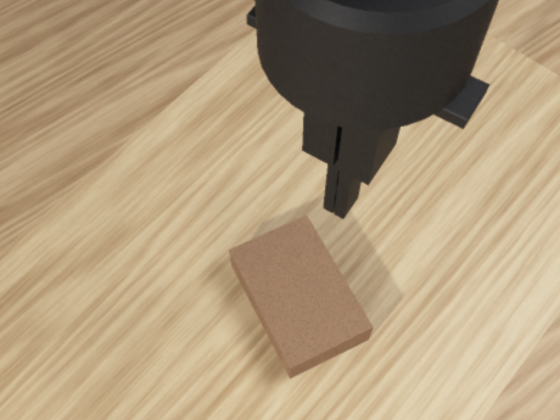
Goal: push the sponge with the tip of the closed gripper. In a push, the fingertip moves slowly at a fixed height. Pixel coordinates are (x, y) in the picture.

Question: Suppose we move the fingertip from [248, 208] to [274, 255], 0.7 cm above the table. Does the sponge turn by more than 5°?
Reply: No.
